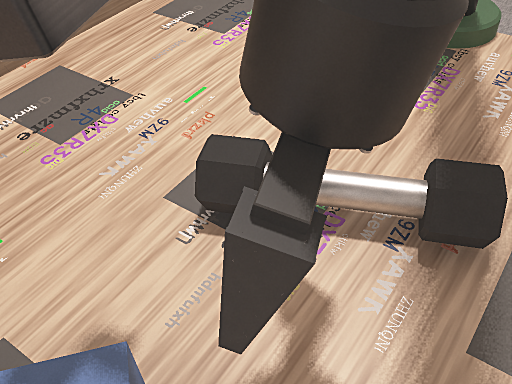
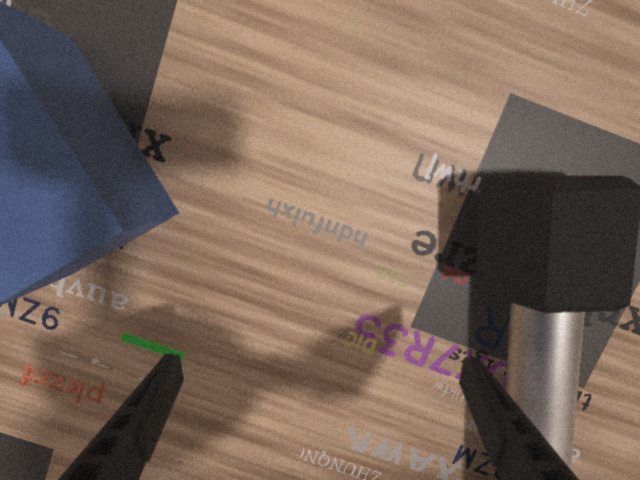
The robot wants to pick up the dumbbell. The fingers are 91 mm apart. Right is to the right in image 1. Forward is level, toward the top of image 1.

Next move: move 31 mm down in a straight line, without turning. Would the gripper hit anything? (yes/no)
no
